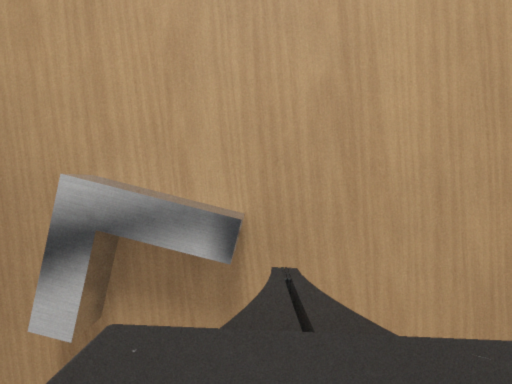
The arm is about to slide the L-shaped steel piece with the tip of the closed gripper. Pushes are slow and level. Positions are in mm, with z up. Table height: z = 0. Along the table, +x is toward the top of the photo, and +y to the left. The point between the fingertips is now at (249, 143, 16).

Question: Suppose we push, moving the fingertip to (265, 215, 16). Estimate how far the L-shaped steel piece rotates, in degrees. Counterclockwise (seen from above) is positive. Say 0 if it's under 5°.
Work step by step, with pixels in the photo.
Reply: The push goes from (283, 276) to (176, 252).
In the photo, it goes mostly left.
The center of mass is at (125, 238).
The push's line passes through the center of mass.
Pushing left, through the center of mass, slides it with almost no turn.
Answer: 0
